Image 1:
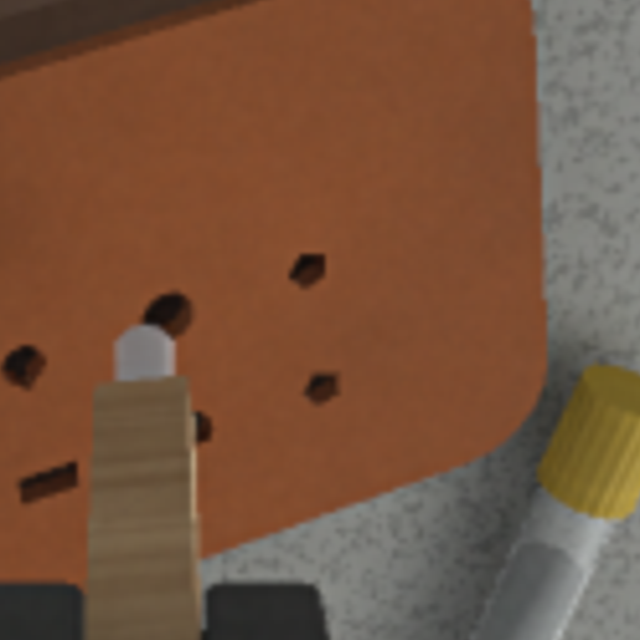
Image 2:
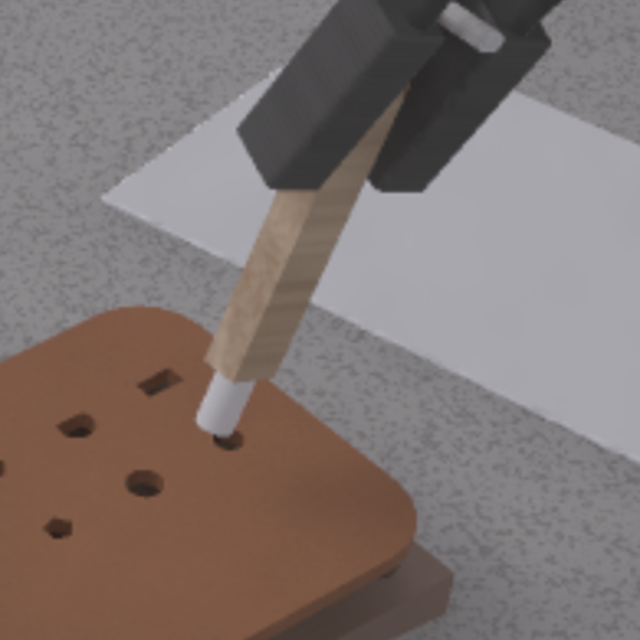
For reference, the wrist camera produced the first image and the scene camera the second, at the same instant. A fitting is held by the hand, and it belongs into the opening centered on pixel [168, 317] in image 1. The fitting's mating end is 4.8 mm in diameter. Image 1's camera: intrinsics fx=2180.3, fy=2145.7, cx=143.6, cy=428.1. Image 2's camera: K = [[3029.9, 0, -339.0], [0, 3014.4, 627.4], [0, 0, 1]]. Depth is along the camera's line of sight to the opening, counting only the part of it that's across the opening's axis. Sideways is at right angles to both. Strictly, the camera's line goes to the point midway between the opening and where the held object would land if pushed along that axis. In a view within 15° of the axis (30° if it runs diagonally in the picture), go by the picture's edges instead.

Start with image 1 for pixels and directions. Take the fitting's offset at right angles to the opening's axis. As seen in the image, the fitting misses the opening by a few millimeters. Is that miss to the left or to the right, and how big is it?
To the left, 3.2 mm
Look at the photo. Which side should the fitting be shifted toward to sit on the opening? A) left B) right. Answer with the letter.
B
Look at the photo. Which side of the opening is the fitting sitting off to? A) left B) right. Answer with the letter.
A
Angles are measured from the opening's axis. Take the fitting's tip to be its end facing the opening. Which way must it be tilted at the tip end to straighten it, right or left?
left
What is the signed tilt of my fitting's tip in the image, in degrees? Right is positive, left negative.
19°
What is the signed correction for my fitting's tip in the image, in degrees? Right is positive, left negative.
-19°
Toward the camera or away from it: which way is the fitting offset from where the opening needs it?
Toward
